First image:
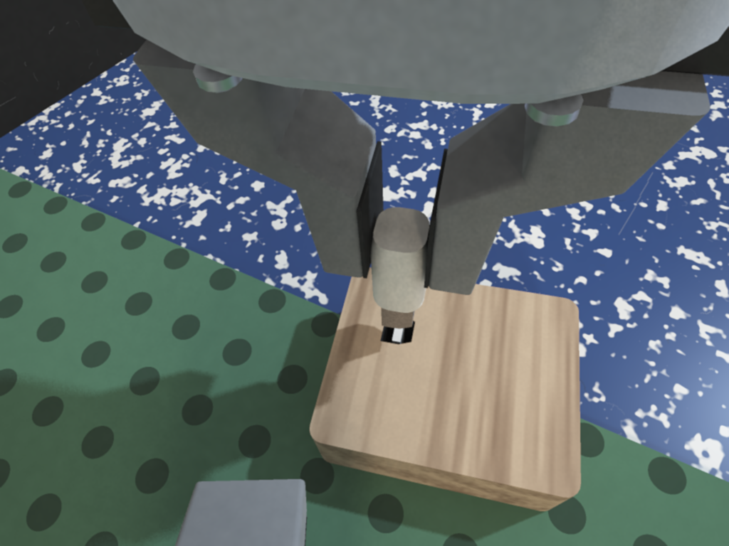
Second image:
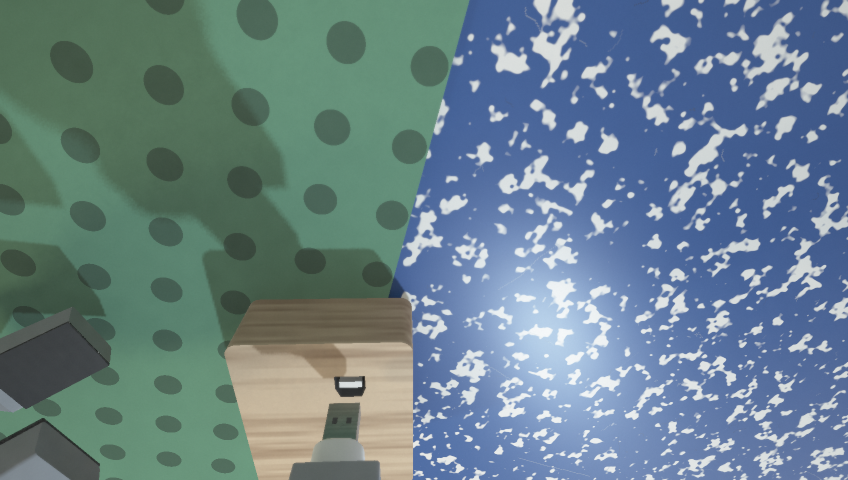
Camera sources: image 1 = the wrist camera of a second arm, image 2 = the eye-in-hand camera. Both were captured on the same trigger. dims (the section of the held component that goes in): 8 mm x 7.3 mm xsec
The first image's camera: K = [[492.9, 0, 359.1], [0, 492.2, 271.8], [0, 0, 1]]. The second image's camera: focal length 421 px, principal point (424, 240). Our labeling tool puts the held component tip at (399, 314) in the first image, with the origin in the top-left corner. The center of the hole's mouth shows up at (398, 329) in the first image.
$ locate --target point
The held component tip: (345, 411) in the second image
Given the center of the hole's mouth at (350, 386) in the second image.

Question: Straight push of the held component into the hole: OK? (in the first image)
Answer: Yes. It's lined up and straight, so push it straight in.
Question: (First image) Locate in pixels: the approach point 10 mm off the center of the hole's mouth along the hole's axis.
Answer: (398, 310)
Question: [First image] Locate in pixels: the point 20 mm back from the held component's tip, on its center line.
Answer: (400, 270)
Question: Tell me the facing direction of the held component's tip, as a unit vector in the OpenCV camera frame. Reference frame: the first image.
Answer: [0.06, 0.55, 0.83]
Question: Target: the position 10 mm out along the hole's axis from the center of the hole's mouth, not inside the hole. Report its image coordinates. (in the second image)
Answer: (345, 415)
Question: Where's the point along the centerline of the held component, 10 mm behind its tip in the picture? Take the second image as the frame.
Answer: (340, 445)
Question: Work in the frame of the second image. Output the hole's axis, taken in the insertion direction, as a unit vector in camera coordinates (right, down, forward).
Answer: [-0.04, -0.46, 0.89]
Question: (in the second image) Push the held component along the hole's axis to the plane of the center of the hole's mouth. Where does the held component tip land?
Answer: (349, 387)
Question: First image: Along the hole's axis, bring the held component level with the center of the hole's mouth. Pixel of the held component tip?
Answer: (399, 330)
